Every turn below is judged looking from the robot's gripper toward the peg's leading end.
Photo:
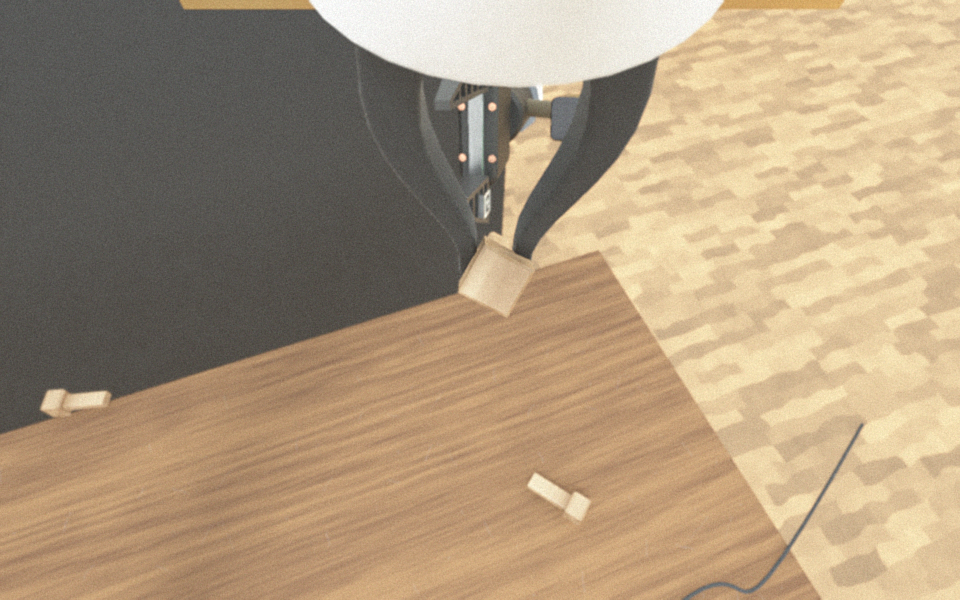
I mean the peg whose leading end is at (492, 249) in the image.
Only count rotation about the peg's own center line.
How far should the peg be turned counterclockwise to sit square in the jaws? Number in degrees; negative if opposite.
28
